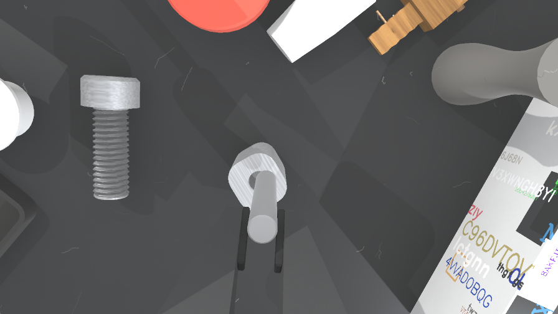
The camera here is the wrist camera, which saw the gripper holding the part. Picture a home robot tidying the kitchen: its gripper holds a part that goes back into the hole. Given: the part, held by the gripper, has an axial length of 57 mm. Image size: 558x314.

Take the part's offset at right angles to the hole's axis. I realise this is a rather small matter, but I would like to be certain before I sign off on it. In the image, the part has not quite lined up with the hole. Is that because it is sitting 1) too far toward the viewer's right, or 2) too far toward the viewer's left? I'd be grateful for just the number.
1

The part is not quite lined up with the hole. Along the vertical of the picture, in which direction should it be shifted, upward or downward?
Downward
